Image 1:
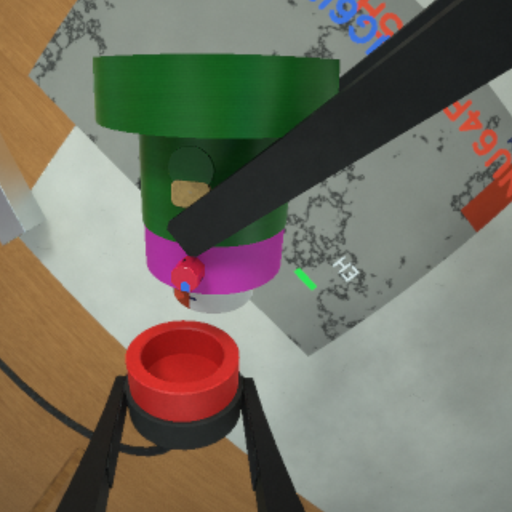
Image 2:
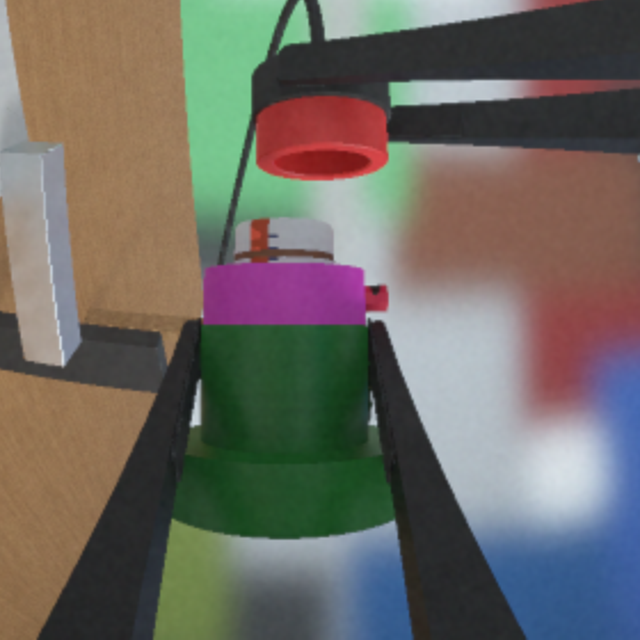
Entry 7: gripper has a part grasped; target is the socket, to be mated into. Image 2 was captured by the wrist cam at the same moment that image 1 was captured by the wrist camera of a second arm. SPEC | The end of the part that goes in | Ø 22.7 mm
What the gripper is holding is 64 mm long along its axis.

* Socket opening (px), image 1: (182, 352)
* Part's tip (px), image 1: (212, 291)
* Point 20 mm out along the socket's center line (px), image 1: (179, 295)
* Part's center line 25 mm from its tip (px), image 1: (214, 208)
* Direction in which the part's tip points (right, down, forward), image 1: [0.00, 0.93, 0.36]
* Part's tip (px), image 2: (284, 227)
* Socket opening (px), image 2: (322, 164)
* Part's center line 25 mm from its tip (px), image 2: (284, 335)
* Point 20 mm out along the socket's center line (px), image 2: (323, 244)
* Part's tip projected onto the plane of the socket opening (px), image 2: (284, 157)
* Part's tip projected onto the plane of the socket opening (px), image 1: (212, 337)
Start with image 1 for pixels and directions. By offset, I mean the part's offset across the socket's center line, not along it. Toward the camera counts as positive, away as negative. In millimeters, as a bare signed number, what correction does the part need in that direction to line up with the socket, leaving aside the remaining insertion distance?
6.8
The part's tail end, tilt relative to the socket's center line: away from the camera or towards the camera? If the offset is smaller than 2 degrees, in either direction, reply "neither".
neither
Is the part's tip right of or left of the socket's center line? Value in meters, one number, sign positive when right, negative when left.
+0.0090
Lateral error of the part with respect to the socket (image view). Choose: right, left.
Right
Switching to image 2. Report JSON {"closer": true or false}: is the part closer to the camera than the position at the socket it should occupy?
{"closer": true}
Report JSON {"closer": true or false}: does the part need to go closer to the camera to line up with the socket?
{"closer": false}
